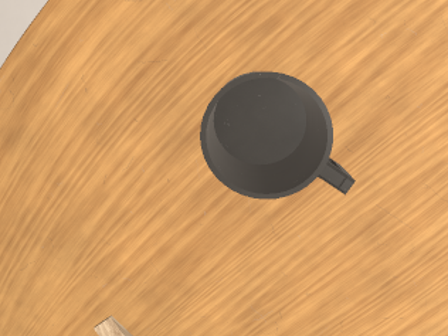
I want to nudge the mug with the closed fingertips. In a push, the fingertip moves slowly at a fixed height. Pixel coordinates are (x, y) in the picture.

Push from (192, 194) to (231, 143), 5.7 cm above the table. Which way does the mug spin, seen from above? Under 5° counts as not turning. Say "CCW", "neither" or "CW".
CW

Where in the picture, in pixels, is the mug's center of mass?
(270, 130)

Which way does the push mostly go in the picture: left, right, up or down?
up
